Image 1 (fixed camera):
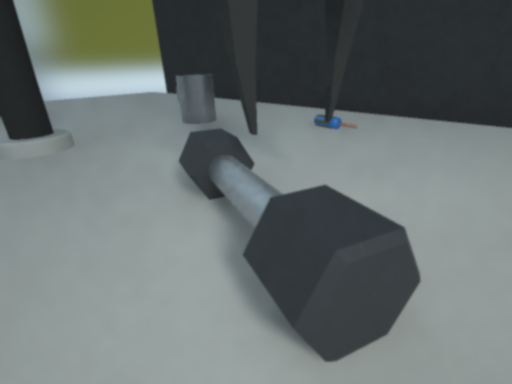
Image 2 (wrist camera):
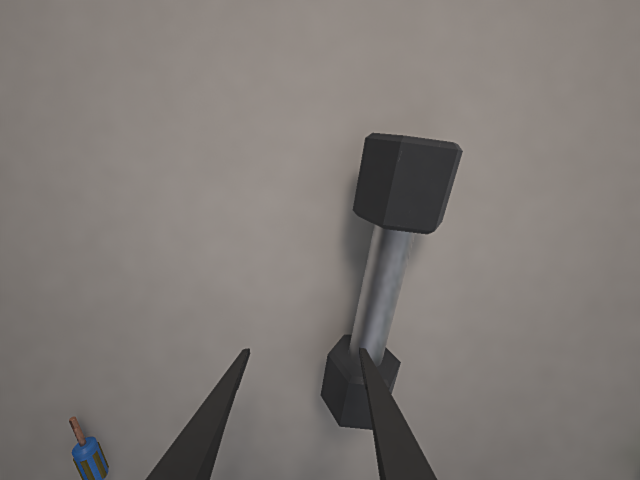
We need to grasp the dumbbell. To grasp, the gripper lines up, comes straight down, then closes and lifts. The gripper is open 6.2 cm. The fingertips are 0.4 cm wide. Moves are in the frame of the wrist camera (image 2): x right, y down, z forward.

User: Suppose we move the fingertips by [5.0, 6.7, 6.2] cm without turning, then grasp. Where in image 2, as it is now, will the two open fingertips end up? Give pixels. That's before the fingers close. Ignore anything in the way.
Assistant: [333, 404] and [411, 404]

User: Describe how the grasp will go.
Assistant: The fingers miss it, and close on air.

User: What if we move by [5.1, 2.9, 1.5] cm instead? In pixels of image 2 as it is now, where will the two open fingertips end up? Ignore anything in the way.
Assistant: [338, 387] and [438, 387]

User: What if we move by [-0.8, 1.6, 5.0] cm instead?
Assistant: [255, 346] and [338, 345]

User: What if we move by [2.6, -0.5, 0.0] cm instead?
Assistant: [295, 342] and [405, 341]

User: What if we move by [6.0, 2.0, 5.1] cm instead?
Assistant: [346, 349] and [429, 349]
